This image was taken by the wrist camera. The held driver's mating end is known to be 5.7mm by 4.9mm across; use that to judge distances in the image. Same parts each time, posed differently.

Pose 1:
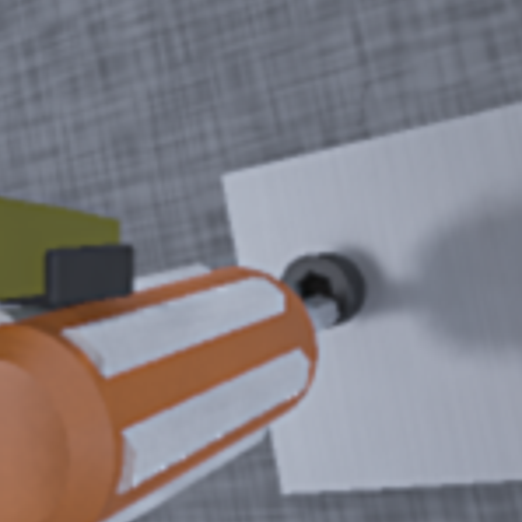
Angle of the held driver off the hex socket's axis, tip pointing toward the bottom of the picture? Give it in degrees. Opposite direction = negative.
-3.1

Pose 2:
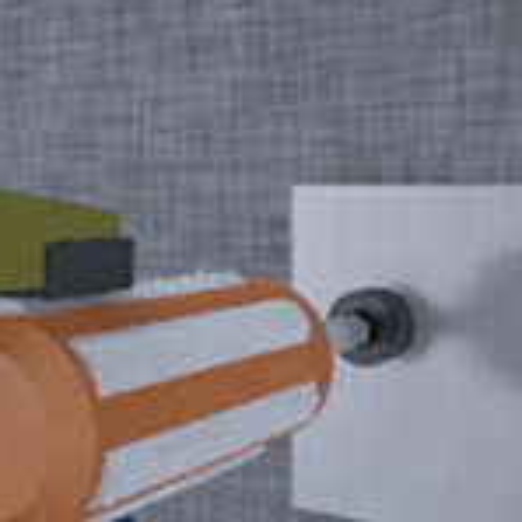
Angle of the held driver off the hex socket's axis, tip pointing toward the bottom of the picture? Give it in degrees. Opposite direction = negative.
0.0

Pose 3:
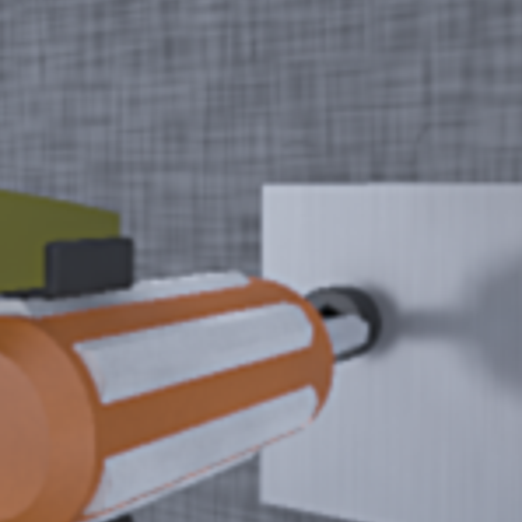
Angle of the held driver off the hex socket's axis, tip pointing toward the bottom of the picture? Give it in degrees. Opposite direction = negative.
-0.8

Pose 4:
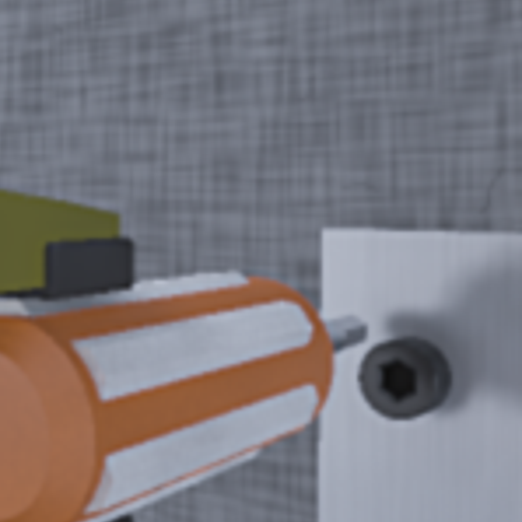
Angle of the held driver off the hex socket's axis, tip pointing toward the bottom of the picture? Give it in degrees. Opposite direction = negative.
-1.8

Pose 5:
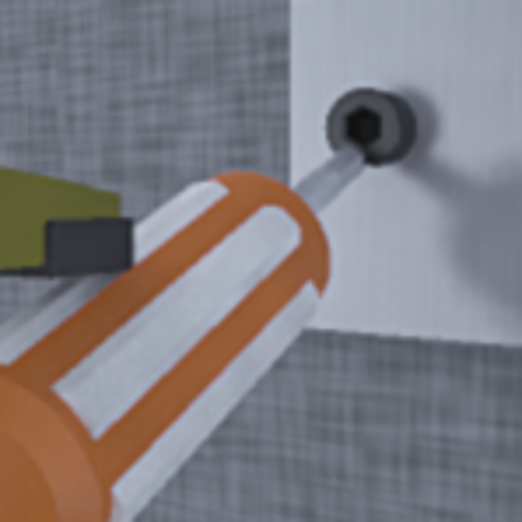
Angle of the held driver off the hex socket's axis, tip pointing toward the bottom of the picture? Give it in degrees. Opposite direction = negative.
-21.0

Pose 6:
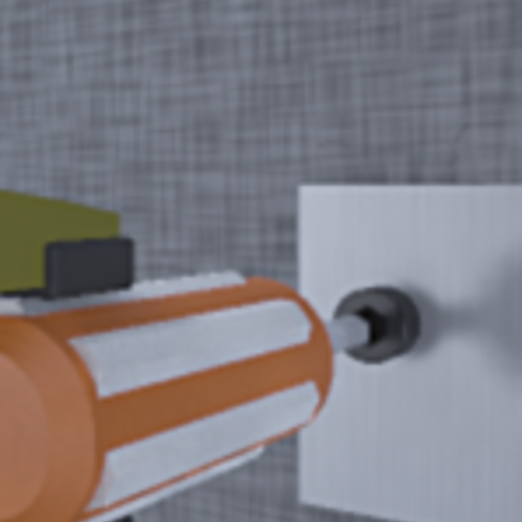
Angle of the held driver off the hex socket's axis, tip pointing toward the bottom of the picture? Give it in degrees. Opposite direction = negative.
0.0
